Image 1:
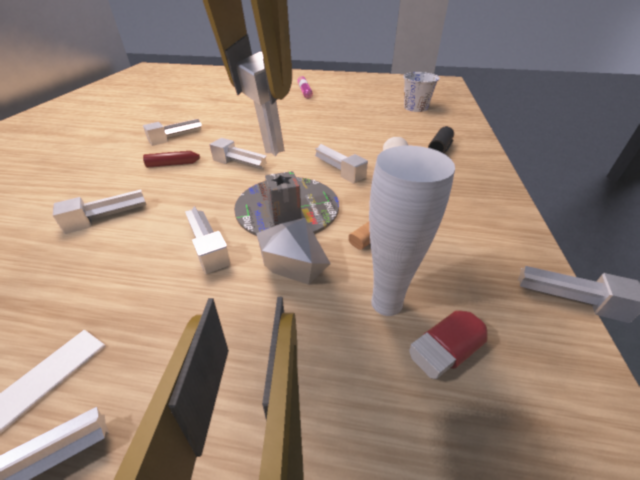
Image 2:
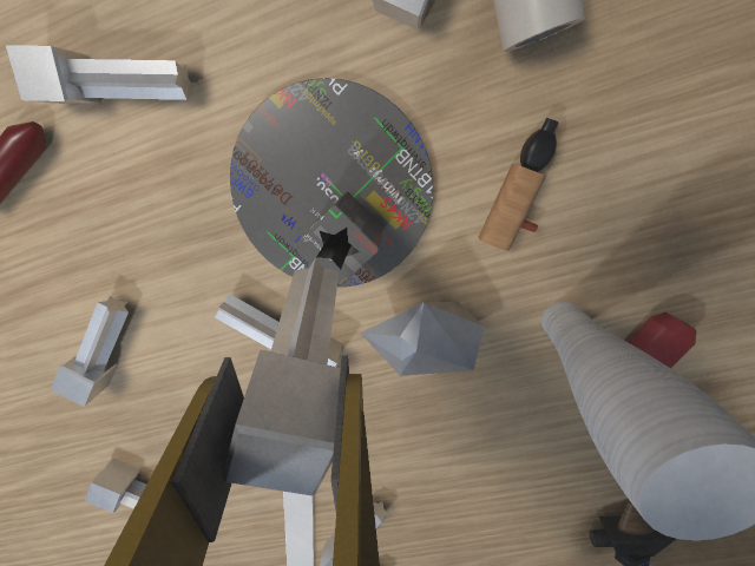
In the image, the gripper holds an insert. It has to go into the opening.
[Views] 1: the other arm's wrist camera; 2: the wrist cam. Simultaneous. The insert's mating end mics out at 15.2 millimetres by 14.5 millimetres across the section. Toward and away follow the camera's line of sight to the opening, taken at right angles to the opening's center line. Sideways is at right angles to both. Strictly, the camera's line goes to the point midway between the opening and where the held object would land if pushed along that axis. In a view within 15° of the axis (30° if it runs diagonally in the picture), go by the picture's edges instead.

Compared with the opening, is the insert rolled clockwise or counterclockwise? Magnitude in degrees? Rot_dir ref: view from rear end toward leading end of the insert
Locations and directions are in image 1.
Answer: Counterclockwise, 25 degrees
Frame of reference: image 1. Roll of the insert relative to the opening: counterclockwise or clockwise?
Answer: Counterclockwise
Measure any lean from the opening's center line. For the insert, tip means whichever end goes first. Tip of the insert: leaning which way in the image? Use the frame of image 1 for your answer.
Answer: Right
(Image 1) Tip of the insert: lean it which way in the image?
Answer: Left
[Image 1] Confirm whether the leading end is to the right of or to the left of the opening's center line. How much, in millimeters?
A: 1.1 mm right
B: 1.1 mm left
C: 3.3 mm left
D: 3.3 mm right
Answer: C
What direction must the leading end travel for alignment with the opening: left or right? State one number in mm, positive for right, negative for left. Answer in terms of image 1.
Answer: +3.3
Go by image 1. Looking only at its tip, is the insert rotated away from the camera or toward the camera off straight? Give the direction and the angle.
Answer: Away from the camera, 14°
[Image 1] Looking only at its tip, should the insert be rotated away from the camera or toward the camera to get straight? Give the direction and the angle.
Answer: Toward the camera, 14°
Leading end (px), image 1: (275, 150)
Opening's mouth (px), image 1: (282, 180)
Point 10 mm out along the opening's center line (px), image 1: (281, 169)
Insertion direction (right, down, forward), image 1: [0.00, 0.76, 0.64]
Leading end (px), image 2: (317, 276)
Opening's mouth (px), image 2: (336, 247)
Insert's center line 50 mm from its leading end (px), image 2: (293, 393)
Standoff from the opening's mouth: 27.6 mm
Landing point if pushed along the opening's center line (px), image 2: (331, 253)
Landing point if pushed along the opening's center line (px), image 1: (278, 180)
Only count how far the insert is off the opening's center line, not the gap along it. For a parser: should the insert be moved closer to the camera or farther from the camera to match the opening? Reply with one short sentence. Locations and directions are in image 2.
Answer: It should be moved closer to the camera.
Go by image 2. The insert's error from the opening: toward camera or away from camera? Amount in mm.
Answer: Away from camera, 3.3 mm.
